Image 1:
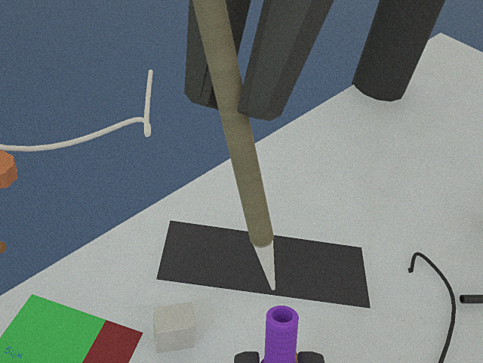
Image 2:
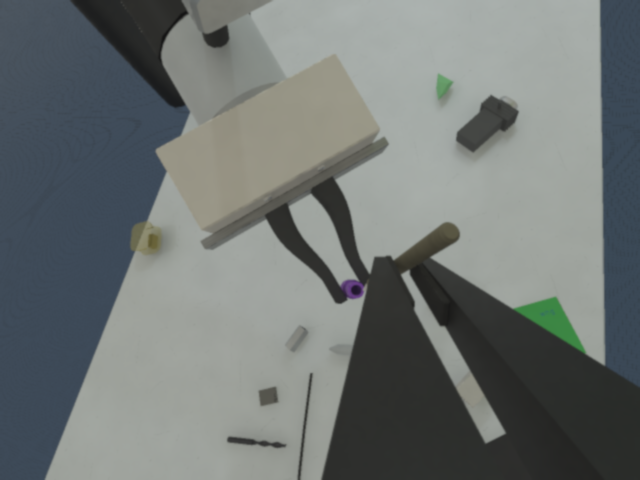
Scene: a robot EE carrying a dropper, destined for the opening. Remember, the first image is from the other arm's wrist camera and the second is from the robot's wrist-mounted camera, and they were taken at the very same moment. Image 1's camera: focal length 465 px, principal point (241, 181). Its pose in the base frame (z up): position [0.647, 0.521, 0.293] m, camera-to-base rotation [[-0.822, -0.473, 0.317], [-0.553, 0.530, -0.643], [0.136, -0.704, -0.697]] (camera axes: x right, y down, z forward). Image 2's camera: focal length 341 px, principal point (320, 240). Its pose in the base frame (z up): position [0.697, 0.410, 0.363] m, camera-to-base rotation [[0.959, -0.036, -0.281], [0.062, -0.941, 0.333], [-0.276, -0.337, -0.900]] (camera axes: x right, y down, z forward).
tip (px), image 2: (363, 290)
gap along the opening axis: 8.3 mm
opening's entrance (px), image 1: (282, 315)

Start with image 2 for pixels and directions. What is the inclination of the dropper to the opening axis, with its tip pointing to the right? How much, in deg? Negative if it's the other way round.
-7

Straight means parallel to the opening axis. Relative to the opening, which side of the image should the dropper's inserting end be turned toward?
Right
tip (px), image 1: (273, 288)
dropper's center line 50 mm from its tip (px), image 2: (395, 268)
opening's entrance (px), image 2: (356, 290)
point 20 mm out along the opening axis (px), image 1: (286, 256)
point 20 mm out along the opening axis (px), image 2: (360, 291)
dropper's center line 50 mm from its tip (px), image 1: (237, 128)
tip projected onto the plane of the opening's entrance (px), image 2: (361, 289)

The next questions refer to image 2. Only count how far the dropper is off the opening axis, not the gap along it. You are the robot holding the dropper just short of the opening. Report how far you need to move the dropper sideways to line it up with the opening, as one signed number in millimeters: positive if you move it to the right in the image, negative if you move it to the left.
-3.1 mm

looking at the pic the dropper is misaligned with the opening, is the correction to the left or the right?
to the left

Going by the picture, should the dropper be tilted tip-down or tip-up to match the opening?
tip-up

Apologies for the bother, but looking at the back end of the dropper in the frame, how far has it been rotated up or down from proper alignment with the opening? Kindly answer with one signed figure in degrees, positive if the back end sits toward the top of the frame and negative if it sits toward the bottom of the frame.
+11°
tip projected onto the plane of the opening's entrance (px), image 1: (272, 312)

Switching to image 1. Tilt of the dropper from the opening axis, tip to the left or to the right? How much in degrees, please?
right, 11 degrees

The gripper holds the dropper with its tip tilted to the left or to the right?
The tip is tilted to the right.
